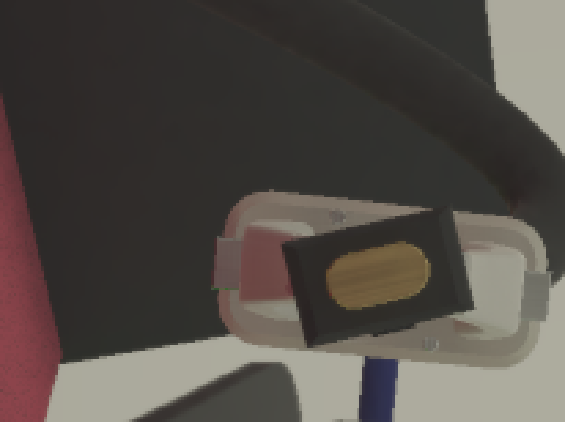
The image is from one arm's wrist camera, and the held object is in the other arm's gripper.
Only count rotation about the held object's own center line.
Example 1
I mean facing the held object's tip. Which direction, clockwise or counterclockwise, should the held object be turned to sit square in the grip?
clockwise
